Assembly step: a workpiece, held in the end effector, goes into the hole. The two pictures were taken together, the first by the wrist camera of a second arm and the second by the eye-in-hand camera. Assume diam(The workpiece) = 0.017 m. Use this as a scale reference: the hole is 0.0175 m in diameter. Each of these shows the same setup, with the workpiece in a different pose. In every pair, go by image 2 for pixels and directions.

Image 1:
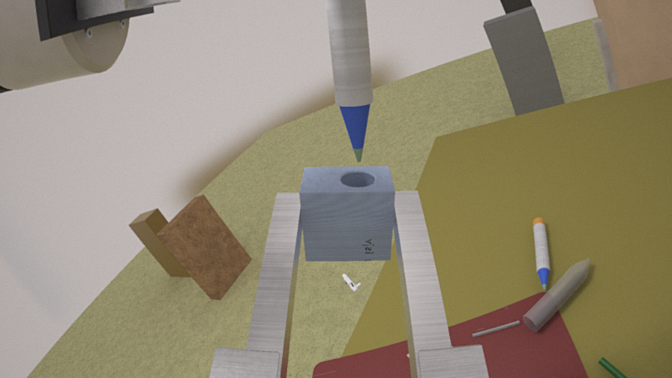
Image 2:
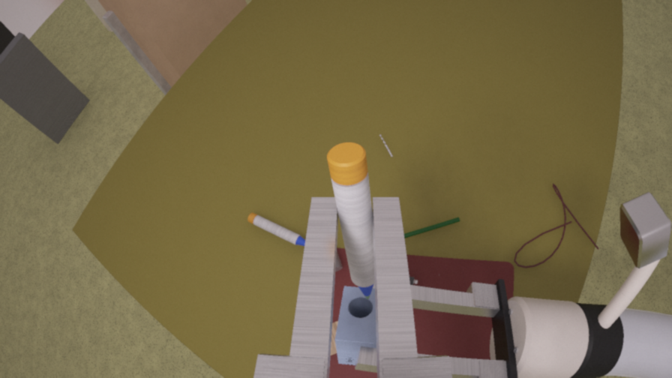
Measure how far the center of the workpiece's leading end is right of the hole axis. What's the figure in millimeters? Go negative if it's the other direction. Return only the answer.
5.2
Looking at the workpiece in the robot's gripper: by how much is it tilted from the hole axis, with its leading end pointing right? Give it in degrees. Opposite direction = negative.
4

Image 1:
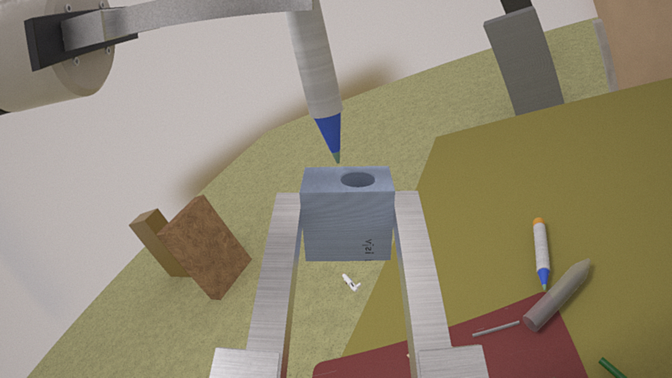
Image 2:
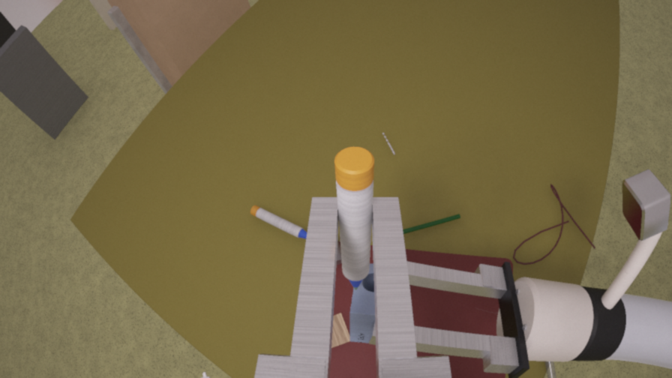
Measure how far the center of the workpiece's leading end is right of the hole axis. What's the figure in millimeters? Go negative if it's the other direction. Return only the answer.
-12.9
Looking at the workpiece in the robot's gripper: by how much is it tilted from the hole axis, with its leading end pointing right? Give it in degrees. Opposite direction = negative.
0

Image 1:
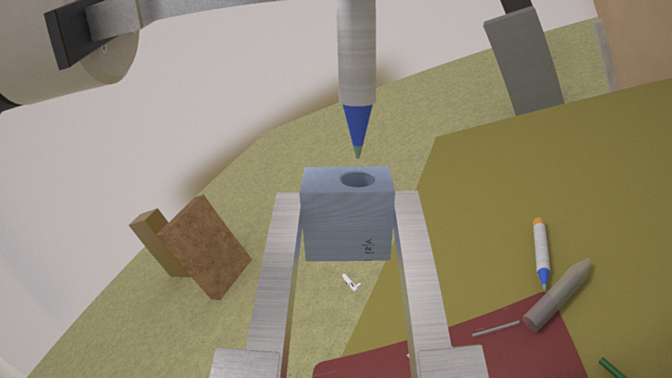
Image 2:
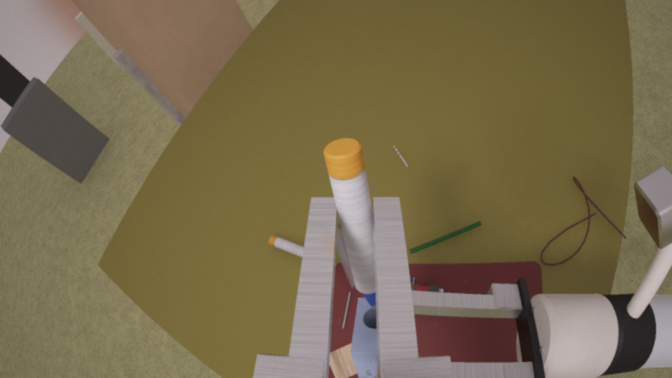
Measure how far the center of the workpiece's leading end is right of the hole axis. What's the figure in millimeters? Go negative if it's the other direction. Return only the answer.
0.0
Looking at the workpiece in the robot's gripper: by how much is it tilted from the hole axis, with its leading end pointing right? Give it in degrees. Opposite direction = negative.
0

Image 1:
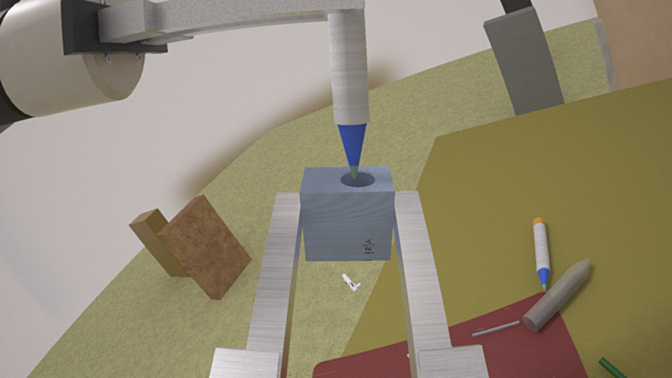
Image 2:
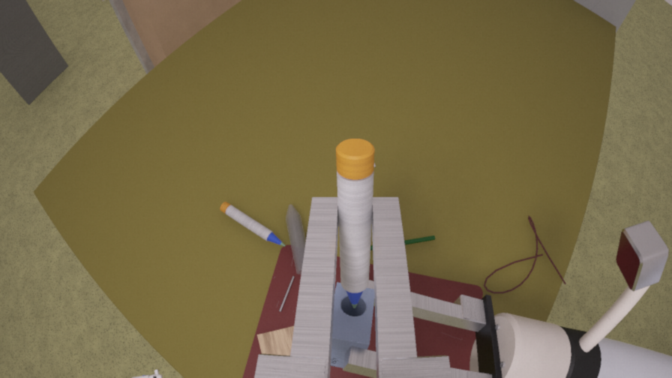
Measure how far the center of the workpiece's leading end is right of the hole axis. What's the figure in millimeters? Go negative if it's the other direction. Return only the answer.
0.8
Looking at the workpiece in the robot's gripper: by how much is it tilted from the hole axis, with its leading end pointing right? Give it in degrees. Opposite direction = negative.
8

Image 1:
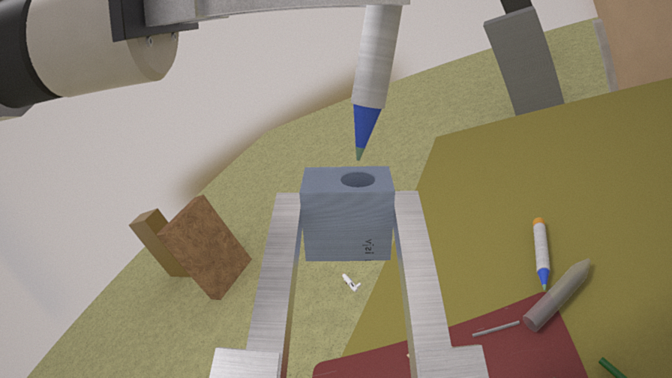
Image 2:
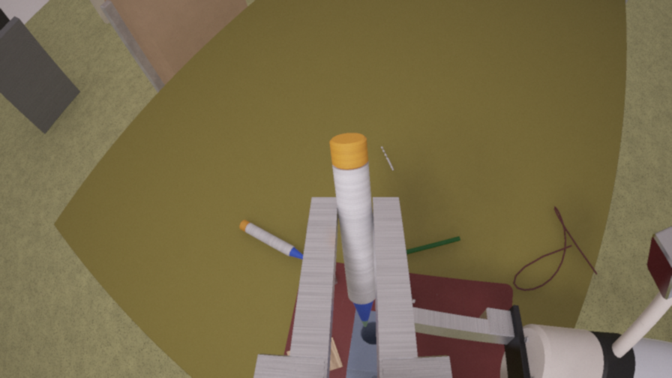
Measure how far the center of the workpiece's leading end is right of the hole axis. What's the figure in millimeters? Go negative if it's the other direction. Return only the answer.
-6.4
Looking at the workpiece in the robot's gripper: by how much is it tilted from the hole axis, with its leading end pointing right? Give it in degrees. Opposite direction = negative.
9

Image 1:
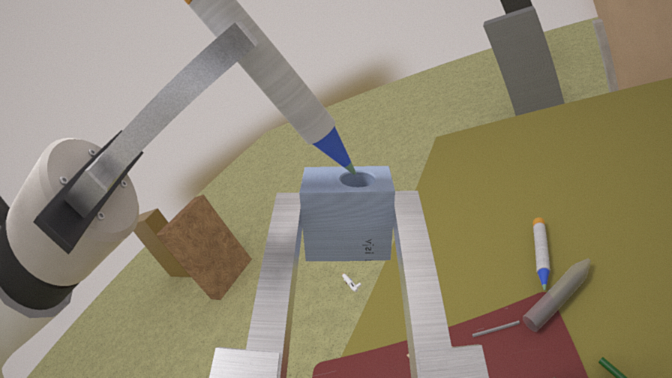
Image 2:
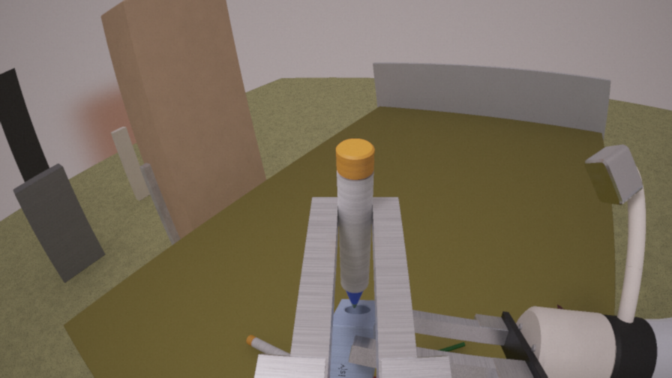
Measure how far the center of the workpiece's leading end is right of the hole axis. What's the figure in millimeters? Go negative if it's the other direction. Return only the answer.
-2.2
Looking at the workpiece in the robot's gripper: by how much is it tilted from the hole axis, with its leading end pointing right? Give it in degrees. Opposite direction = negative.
-1
